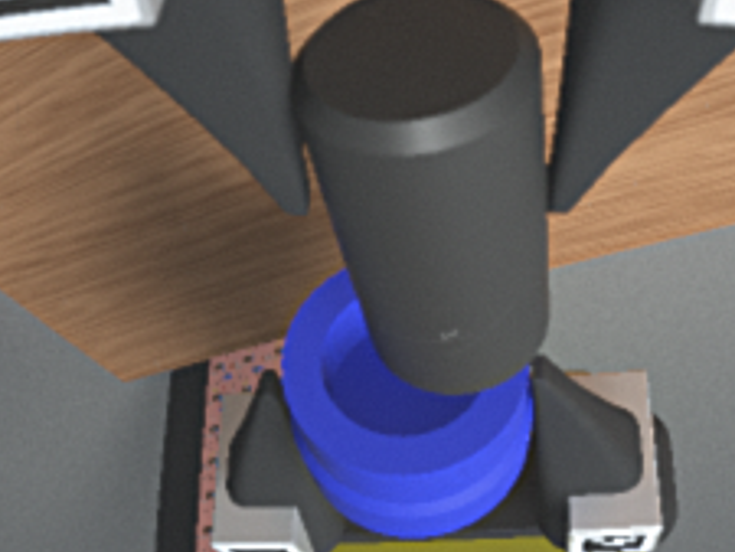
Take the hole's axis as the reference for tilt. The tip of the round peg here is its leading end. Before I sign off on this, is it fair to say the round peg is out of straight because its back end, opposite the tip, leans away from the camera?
Yes

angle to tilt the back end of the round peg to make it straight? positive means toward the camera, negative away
+4°

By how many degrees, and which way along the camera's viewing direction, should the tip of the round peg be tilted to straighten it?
4° away from the camera

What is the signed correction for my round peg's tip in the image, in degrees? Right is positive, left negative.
-4°

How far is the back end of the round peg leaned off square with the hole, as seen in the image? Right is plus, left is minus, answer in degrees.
-4°

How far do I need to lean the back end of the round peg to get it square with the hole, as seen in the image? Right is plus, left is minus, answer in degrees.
4°

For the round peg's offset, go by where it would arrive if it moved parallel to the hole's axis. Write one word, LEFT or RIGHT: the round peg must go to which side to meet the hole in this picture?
LEFT

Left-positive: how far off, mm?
-8 mm

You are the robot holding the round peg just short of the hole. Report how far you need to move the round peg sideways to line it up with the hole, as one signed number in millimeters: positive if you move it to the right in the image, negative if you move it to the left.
-8 mm
